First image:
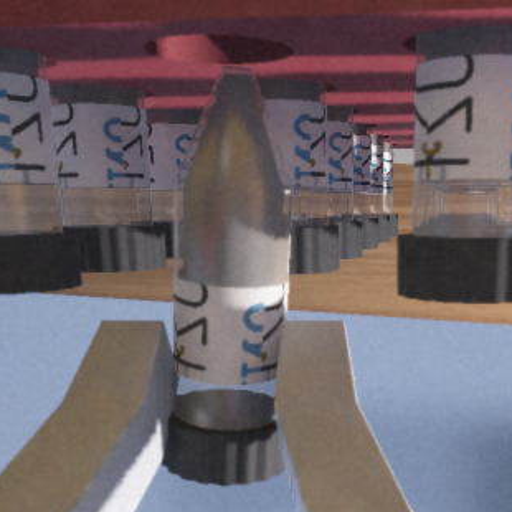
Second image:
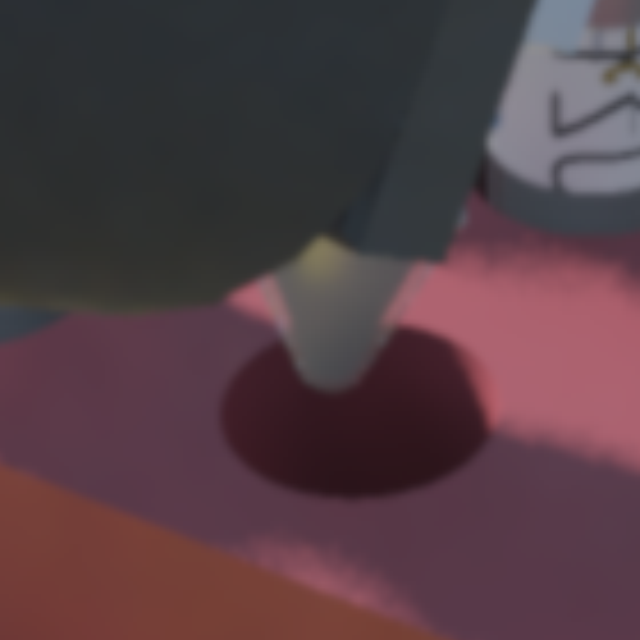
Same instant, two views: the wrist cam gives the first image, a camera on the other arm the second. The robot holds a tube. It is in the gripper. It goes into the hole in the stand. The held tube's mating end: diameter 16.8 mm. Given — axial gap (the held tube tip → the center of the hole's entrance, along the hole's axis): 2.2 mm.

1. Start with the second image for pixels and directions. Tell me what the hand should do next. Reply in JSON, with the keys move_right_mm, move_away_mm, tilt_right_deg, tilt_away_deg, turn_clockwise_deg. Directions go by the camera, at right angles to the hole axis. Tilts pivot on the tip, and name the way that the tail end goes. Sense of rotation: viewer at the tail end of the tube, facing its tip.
{"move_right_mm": 1.9, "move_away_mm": -1.5, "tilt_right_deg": -7, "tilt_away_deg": 0, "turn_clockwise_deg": 0}
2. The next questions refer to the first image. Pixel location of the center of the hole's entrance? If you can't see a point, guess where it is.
[220, 50]
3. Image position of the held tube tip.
[238, 68]
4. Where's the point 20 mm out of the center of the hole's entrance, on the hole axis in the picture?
[226, 202]
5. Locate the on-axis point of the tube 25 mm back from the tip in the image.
[232, 251]
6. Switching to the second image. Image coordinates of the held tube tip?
[330, 372]
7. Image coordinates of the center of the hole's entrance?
[359, 407]
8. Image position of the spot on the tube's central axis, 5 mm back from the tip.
[334, 316]
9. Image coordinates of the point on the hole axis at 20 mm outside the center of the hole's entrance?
[344, 176]
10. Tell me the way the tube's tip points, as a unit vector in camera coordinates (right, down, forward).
[-0.09, 0.72, 0.69]
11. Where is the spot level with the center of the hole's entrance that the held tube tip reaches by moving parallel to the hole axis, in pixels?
[332, 396]
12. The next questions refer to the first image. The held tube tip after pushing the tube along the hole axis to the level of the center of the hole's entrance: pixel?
[237, 50]
